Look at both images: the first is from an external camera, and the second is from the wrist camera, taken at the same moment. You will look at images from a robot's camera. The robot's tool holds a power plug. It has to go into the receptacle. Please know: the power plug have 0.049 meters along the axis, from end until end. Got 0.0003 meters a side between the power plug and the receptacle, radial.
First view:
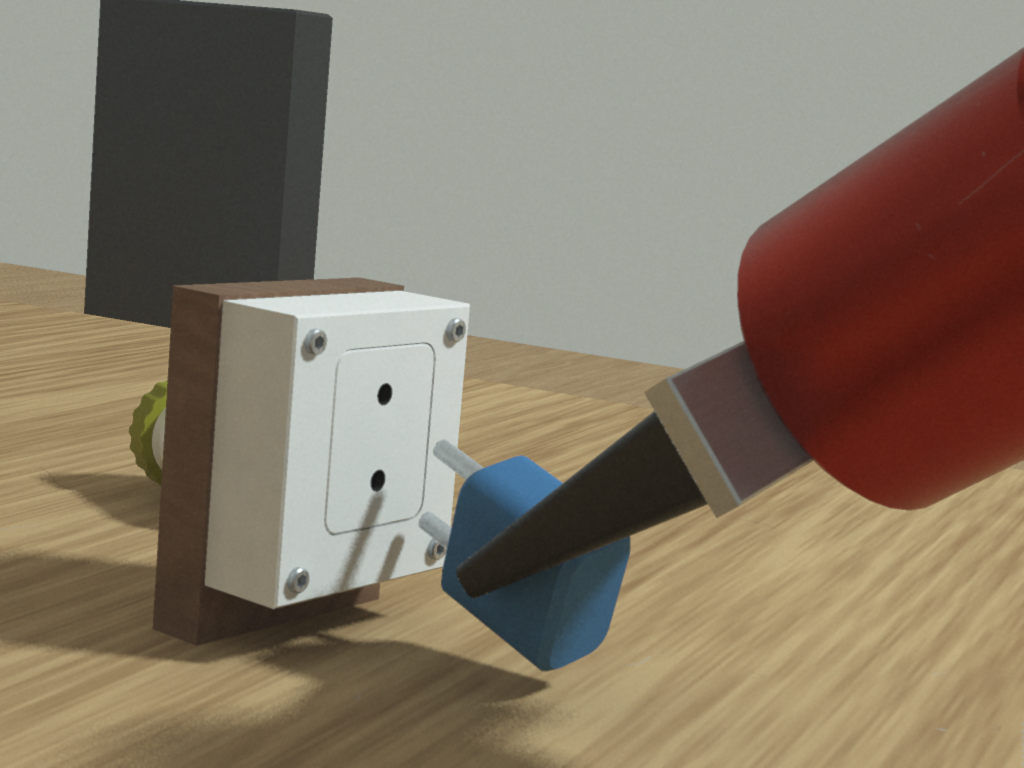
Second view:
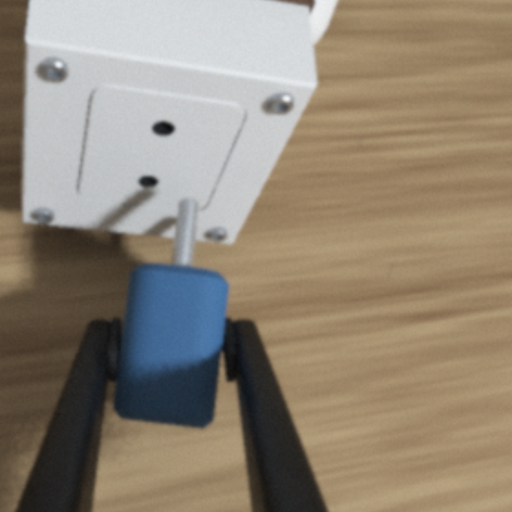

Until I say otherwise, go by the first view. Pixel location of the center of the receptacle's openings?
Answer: (381, 437)
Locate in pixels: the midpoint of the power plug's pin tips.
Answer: (431, 483)
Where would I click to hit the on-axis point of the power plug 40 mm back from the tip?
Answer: (559, 581)
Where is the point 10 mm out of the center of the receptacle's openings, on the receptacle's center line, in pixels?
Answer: (416, 446)
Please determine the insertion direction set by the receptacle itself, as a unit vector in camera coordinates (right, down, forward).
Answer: [-0.79, -0.17, 0.59]
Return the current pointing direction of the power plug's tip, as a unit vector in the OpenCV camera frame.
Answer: [-0.68, -0.48, 0.55]
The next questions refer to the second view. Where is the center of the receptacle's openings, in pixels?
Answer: (155, 156)
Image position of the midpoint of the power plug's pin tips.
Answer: (188, 212)
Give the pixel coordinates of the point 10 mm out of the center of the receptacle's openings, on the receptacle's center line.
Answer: (155, 194)
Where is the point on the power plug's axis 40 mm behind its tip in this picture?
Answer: (168, 383)
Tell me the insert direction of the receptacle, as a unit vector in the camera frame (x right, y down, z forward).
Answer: [-0.01, -0.91, 0.41]
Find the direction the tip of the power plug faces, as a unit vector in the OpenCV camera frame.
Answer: [0.12, -0.99, 0.12]
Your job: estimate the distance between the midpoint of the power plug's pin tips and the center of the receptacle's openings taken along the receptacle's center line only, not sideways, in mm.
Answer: 7.0 mm
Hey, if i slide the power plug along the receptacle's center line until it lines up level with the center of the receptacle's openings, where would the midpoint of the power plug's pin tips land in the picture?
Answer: (188, 187)
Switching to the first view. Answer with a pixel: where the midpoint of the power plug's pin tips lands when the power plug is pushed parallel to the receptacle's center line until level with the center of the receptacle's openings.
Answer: (407, 476)
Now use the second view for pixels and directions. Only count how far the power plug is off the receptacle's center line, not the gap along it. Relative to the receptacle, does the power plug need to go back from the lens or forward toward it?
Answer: Forward toward the lens, 11.6 mm.
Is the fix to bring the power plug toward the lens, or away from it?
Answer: Toward the lens, 11.6 mm.
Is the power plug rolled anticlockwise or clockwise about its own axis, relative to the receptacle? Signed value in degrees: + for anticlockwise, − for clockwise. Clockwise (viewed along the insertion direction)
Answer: +11
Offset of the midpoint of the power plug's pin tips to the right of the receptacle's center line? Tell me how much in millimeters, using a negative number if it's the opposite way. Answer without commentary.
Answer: +7.6
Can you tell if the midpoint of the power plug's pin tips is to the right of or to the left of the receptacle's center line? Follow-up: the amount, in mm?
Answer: right, 7.6 mm
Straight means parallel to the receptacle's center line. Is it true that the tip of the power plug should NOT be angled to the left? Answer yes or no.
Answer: no
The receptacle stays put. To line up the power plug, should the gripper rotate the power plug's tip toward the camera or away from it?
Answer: Rotate the tip 17° away from the camera.
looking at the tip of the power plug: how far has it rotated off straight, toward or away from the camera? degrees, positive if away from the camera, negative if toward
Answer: -17°
